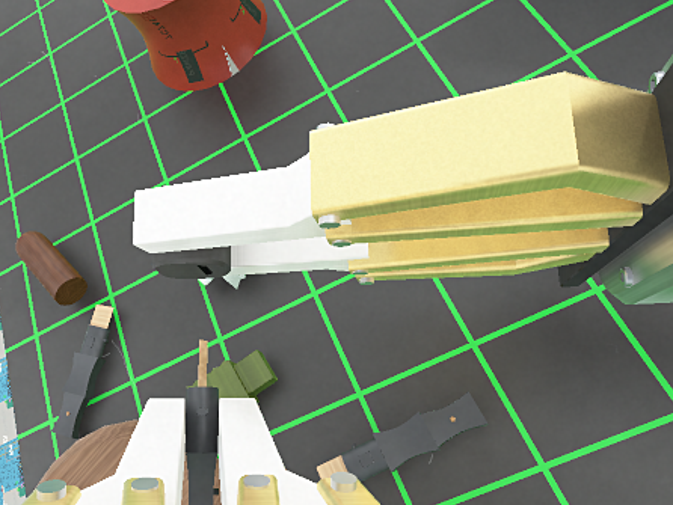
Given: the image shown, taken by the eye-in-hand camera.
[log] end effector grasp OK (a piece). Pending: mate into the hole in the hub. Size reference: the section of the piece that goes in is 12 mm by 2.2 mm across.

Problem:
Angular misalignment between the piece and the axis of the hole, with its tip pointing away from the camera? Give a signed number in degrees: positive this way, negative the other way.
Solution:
4

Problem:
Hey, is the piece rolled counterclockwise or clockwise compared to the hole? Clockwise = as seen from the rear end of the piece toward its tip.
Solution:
clockwise

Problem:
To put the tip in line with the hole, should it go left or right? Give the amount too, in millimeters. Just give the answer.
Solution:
0.6 mm right

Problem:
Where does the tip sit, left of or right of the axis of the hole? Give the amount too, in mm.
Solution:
0.6 mm left

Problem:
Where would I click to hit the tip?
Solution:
[203, 343]

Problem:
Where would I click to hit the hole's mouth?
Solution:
[206, 270]

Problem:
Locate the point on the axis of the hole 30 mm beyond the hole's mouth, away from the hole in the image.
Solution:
[205, 376]

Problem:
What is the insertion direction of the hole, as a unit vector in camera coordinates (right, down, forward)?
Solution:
[-0.01, -0.98, 0.21]

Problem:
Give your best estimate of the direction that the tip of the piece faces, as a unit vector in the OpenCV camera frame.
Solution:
[-0.01, -0.96, 0.27]

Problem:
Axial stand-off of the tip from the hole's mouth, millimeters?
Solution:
20.9 mm

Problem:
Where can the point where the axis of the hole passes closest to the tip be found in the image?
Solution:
[205, 343]

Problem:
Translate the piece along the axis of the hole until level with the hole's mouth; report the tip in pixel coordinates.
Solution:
[203, 268]

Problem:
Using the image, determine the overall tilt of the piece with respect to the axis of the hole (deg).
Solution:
4
